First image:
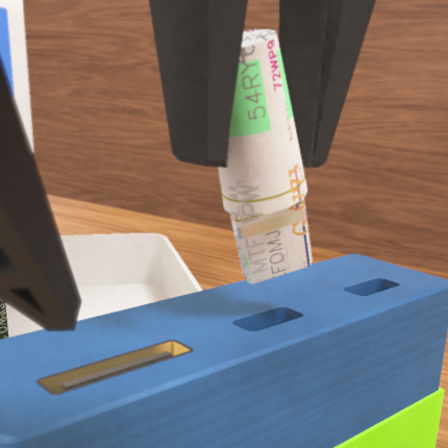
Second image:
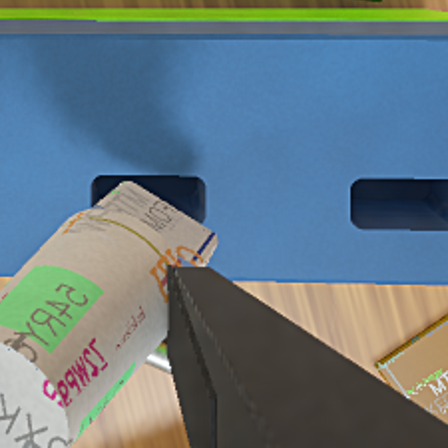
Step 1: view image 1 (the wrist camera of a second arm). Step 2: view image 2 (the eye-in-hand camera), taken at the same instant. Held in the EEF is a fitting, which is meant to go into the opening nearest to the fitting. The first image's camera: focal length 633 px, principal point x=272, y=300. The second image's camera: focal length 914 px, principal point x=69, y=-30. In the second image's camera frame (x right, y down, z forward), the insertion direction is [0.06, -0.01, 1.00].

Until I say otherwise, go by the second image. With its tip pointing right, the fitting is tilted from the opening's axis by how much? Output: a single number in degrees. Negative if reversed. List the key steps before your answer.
Tip at x=164, y=222
50 mm back along its center line: x=39, y=360
If it were straight, that would be at x=181, y=345
The difference has a component of 142.8 px left
At about 8.57 px/mm, that's 142.8 / 8.57 = 16.7 mm
Its back end leans asin(16.7 / 50) = 20° that way, so its tip points right
=> 20

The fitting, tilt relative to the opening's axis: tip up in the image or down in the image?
Up

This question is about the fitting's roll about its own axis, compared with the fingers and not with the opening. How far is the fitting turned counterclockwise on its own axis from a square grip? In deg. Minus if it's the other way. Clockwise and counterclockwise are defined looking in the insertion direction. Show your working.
Across its tip, its midline runs from x=120, y=194 to x=210, y=251
Square in the fingers, that would run from x=115, y=215 to x=216, y=230
So it's rolled about 25° clockwise
=> -25

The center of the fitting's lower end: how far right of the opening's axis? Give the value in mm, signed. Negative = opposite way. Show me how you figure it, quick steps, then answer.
Tip at x=164, y=222, opening at x=148, y=200
Gap along the axis ≈ 13.9 mm
Pushed straight in, it lands at x=161, y=201
Its miss has a component of 13.4 px right
Scale that way ≈ 5.44 px/mm
Offset = 13.4 / 5.44 = 2.5 mm
=> 2.5

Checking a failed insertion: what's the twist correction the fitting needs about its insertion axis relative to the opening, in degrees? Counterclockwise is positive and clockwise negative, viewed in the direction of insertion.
26°

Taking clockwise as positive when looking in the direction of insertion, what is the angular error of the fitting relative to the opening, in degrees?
26°
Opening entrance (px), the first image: x=268, y=318
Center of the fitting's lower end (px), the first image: x=277, y=269
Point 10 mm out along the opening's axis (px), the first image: x=270, y=284
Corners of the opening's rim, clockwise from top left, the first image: x=228, y=322, x=283, y=306, x=307, y=315, x=251, y=332
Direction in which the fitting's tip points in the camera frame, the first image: [0.14, 0.80, 0.58]
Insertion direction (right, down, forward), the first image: [-0.05, 0.94, 0.34]
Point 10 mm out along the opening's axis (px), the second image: x=149, y=215
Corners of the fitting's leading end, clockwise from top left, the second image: x=127, y=178, x=219, y=235, x=202, y=267, x=112, y=210
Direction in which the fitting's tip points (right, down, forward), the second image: [0.39, -0.07, 0.92]
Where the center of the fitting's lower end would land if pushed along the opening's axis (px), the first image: x=275, y=316

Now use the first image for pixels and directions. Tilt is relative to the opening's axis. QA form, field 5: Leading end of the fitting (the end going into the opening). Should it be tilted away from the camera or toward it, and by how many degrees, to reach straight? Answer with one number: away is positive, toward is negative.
-17°

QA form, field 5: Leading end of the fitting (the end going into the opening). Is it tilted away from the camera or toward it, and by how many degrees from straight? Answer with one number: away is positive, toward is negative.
17°
